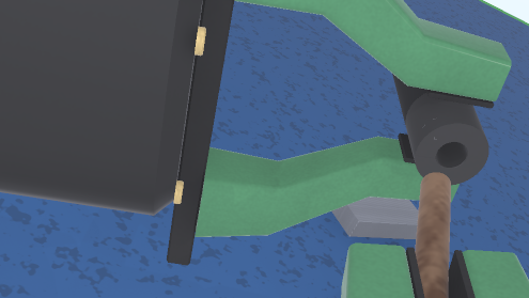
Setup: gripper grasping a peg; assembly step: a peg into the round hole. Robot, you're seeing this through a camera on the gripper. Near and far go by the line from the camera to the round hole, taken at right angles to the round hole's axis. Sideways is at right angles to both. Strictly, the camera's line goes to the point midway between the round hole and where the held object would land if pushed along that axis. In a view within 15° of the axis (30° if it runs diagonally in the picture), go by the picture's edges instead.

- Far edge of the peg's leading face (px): x=439, y=197
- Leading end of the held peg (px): x=435, y=185
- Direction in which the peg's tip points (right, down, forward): [0.21, -0.60, 0.77]
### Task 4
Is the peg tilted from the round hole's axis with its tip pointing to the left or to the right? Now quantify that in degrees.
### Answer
Right, 9°
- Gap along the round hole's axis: 10.5 mm
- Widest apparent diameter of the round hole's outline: 31 px
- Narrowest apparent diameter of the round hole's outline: 25 px
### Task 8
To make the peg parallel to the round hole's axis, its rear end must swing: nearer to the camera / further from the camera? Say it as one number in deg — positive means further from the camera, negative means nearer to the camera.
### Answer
+7
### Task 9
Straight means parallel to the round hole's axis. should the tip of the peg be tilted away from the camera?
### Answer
no
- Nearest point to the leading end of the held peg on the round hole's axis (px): x=461, y=184
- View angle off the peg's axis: 31°
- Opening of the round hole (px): x=451, y=155
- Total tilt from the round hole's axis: 12°
